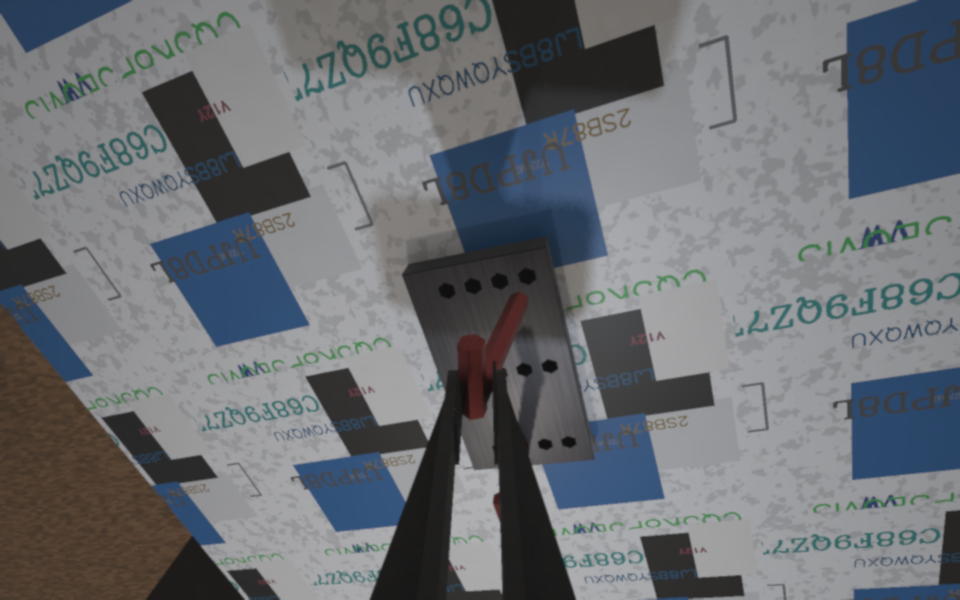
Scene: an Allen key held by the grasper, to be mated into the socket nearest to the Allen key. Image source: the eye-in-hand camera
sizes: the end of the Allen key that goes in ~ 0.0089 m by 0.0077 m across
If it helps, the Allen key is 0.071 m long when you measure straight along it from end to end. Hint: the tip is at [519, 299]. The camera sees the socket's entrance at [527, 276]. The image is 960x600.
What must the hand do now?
Tilt the Allen key's tail end 8° right and 3° toward the camera, pivoting on its tip. Twist it 14° counterclockwise, as seen from its tail end. Move the Allen key 1.7 mm right and 1.4 mm toward the camera. Then slide it straight in.
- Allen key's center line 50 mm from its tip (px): [487, 369]
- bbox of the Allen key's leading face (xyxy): [512, 292, 527, 306]
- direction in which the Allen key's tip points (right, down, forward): [0.29, -0.49, 0.82]
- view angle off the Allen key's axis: 33°
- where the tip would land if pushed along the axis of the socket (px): [523, 278]
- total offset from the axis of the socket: 2.3 mm
